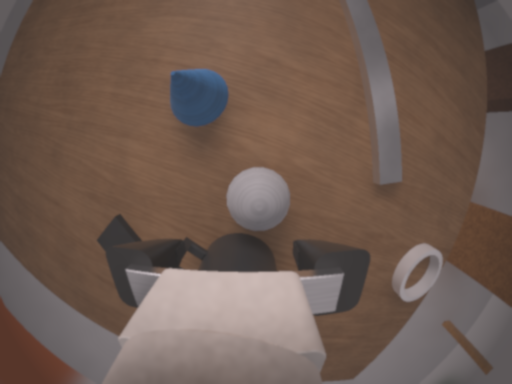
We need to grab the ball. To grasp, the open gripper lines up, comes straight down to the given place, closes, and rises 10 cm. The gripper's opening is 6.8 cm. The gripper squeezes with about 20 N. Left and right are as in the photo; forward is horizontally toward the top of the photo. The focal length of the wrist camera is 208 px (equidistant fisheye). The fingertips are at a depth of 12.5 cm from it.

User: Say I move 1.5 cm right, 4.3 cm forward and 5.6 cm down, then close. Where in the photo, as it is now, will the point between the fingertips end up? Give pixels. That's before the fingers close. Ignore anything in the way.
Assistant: [259, 169]

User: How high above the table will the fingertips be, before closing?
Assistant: 4.4 cm

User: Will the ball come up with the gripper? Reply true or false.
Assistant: false
